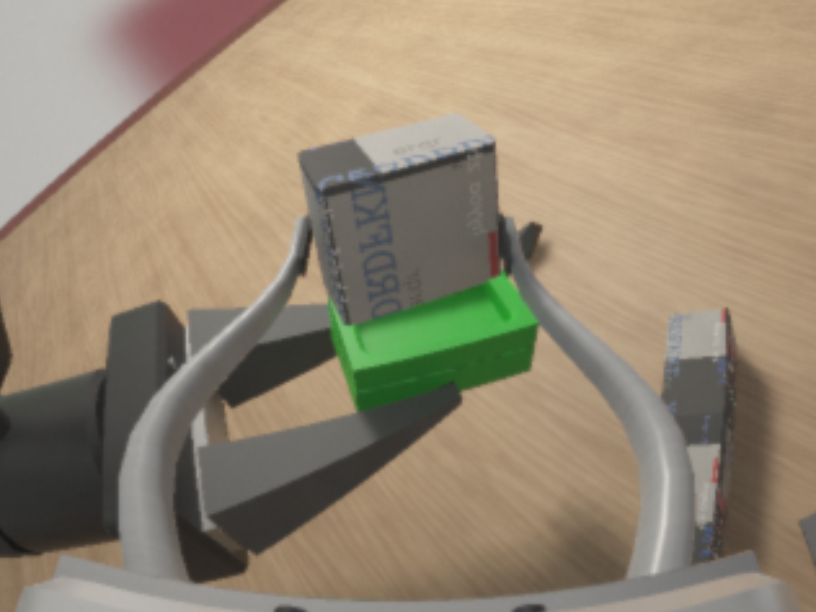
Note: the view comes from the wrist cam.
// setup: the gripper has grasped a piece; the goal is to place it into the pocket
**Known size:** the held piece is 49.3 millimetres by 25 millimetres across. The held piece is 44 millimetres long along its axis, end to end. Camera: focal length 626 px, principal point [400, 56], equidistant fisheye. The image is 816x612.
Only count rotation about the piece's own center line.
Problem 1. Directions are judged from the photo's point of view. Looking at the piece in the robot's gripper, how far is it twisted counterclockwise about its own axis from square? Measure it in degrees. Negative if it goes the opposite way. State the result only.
20.9
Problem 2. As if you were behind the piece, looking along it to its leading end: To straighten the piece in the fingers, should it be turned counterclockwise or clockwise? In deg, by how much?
20.9 degrees clockwise
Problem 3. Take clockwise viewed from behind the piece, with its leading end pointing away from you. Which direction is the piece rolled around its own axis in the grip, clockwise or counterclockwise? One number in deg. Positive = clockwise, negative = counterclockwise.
-20.9
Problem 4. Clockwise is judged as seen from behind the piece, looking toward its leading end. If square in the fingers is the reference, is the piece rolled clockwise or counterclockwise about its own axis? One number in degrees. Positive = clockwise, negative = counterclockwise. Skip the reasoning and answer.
-20.9
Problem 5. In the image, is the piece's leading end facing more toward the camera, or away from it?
away
